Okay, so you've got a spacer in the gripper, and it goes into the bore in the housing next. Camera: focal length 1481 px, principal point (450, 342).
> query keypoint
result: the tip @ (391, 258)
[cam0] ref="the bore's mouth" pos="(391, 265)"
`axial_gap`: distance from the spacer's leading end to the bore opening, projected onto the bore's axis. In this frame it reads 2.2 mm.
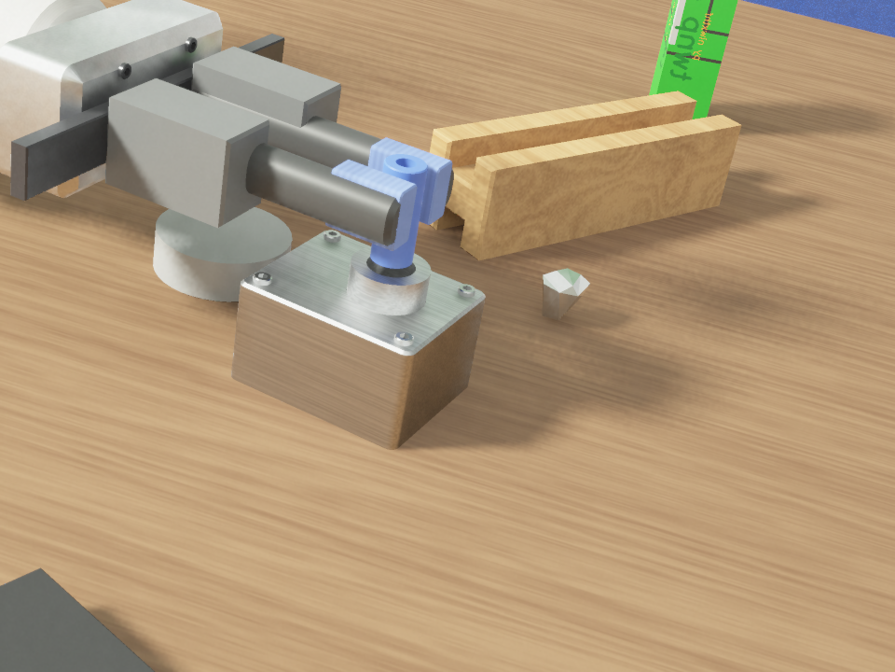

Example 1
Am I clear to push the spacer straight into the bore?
Yes. It's lined up and straight, so push it straight in.
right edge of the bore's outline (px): (415, 269)
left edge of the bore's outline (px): (366, 261)
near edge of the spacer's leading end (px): (389, 268)
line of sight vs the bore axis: 62°
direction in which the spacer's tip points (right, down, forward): [-0.16, 0.85, 0.50]
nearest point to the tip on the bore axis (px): (392, 258)
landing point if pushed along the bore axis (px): (390, 264)
